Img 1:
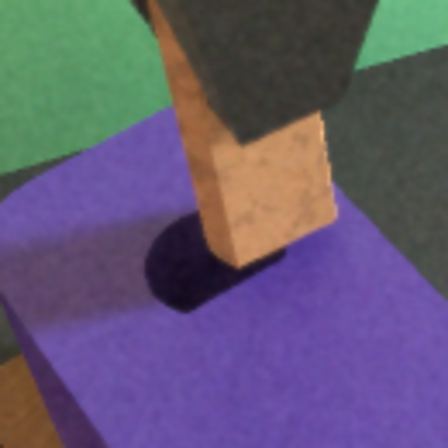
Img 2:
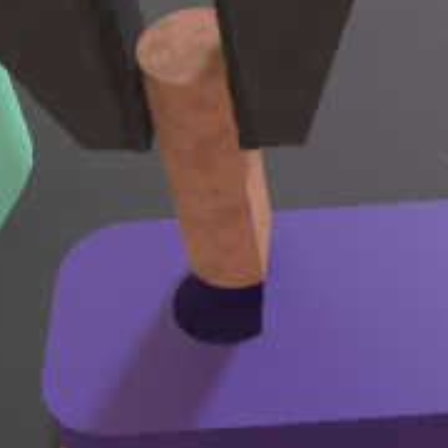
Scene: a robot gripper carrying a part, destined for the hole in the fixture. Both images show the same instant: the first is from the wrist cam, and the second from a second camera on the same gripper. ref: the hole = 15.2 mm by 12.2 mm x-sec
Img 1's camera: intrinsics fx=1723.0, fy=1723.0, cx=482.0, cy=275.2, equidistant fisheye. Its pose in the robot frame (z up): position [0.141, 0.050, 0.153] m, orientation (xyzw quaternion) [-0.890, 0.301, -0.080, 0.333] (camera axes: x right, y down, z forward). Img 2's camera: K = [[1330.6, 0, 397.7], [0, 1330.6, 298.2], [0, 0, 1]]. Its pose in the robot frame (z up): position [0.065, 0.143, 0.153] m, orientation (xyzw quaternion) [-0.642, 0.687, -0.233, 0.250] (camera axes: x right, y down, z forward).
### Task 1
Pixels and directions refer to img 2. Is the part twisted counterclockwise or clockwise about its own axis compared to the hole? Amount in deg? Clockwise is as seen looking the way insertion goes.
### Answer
4° clockwise

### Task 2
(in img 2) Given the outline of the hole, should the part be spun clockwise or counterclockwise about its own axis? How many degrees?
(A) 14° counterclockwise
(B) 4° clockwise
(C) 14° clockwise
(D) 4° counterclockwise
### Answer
D

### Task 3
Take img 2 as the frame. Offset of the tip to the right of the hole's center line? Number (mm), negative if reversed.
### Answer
3

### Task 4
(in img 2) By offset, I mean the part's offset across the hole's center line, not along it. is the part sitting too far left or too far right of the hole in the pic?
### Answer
too far right

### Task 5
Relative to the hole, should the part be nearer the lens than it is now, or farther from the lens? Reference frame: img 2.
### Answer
Nearer

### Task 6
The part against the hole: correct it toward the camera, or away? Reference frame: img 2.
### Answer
toward the camera
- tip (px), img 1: (270, 220)
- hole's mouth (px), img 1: (214, 259)
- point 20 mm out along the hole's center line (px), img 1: (178, 125)
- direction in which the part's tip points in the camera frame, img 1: [0.05, 0.65, 0.76]
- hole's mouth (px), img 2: (229, 300)
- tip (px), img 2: (238, 248)
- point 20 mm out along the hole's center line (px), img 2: (205, 195)
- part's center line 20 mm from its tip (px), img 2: (216, 138)
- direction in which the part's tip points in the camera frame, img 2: [0.05, 0.65, 0.76]
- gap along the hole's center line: 3 mm
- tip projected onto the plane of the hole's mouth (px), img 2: (241, 262)
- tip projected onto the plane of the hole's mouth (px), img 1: (274, 238)

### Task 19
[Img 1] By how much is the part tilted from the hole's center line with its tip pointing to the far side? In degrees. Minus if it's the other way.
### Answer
-1
